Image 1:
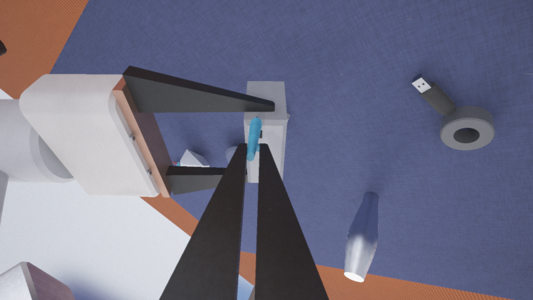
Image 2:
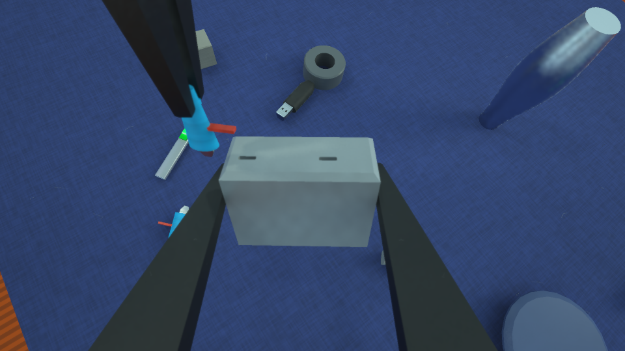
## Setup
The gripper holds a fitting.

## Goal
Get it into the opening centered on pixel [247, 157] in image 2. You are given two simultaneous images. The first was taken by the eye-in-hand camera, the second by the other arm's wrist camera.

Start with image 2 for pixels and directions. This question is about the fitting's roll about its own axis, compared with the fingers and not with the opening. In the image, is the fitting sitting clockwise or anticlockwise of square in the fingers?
clockwise
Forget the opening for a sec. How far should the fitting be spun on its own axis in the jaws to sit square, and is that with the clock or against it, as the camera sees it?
10 degrees against the clock
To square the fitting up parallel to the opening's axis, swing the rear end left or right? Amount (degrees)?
right, 2°
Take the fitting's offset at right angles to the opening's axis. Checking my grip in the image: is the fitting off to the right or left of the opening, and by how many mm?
Left, 13.9 mm
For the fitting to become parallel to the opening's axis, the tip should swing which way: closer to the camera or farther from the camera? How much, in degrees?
closer, 4°
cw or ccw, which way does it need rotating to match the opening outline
ccw
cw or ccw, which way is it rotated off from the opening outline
cw
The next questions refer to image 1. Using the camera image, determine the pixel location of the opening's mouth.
(260, 134)
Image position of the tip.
(256, 118)
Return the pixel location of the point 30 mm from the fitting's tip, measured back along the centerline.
(250, 156)
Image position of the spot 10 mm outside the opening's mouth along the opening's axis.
(260, 145)
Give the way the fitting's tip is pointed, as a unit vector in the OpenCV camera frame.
[0.08, -0.71, 0.70]
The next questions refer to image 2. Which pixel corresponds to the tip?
(208, 156)
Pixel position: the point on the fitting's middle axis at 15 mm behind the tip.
(197, 125)
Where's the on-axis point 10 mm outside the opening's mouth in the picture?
(243, 137)
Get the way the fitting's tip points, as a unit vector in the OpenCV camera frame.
[0.01, 0.66, 0.75]
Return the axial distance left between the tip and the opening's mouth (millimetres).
2.5 mm
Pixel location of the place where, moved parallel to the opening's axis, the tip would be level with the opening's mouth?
(210, 160)
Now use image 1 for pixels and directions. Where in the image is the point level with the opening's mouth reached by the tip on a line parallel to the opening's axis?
(256, 116)
